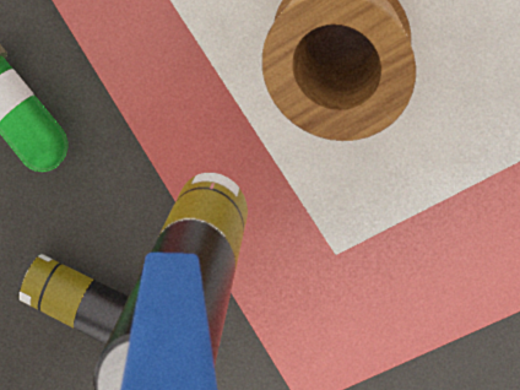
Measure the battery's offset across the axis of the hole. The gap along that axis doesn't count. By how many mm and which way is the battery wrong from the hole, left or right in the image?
12.4 mm left
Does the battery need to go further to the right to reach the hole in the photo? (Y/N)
Y
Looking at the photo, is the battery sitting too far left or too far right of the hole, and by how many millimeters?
Too far left, 12.4 mm
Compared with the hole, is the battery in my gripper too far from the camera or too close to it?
It's too far from the camera.
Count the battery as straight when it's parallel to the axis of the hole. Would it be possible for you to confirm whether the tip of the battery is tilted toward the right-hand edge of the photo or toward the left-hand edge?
It is tilted toward the left-hand edge.
